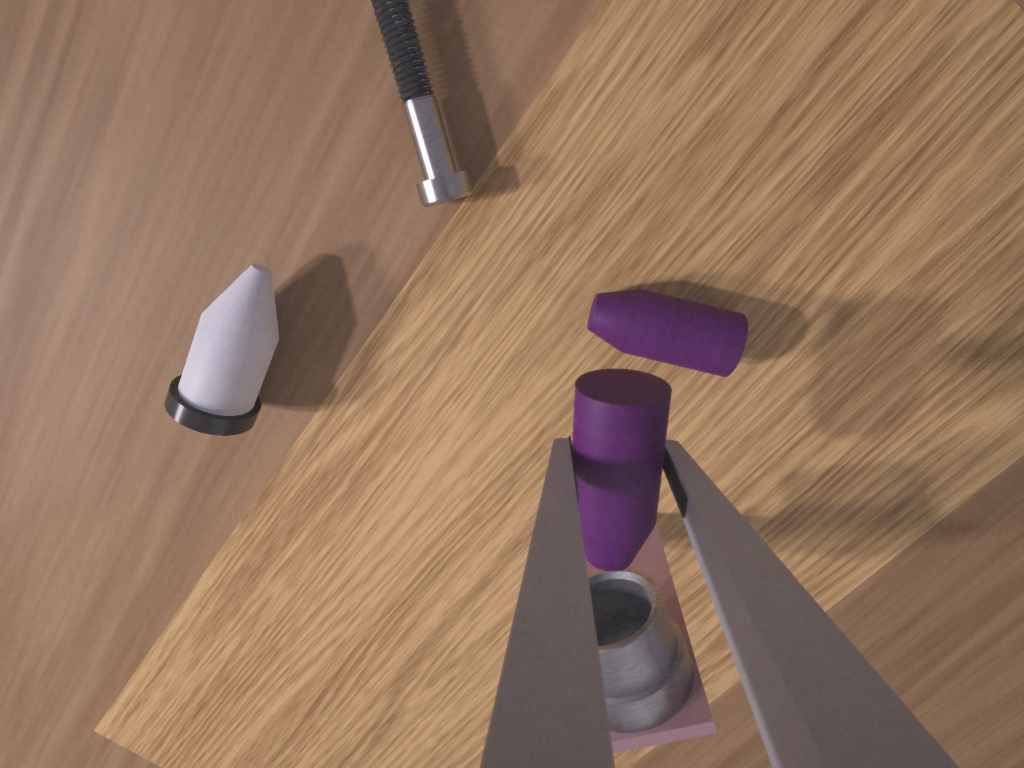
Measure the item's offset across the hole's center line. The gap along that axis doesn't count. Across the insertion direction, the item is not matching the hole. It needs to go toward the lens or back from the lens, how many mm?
Toward the lens, 1.6 mm.
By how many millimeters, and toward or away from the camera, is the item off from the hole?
1.6 mm away from the camera.
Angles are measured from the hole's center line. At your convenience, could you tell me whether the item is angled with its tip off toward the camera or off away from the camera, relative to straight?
Away
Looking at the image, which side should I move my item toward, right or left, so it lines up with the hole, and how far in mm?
Left, 5.8 mm
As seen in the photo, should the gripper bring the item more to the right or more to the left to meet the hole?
It should bring it more to the left.
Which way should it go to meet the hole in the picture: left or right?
Left
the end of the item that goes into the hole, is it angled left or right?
left
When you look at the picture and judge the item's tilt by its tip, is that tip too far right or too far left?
The tip is too far left.
